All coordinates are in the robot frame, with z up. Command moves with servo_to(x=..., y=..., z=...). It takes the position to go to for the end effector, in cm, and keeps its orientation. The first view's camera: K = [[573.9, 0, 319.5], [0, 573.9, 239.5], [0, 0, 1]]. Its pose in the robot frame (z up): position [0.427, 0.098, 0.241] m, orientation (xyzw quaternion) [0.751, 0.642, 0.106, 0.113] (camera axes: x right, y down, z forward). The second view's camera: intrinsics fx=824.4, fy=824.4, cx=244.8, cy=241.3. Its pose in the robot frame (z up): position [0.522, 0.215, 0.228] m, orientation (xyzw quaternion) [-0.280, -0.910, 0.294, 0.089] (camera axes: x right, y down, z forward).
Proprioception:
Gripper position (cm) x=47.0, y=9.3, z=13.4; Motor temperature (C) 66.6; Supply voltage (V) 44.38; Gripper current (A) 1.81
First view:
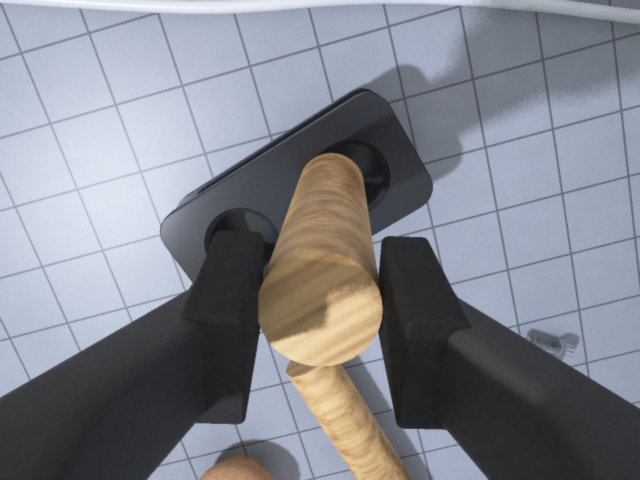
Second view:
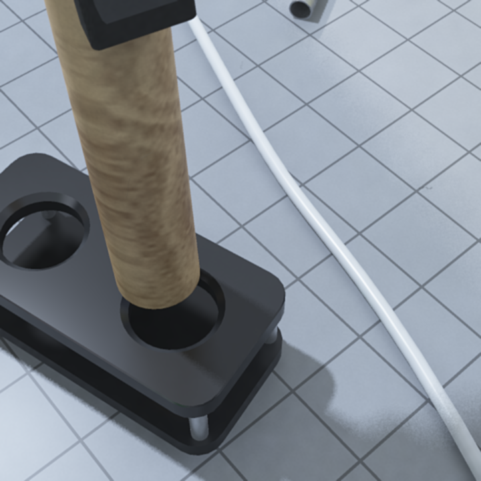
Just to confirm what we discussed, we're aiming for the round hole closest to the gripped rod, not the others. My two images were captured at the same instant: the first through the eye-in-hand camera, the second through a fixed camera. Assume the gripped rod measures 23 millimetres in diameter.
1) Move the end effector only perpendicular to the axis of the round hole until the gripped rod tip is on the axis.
servo_to(x=47.0, y=10.0, z=13.4)
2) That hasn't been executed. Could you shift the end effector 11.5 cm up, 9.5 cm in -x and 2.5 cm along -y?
servo_to(x=37.5, y=6.8, z=24.9)
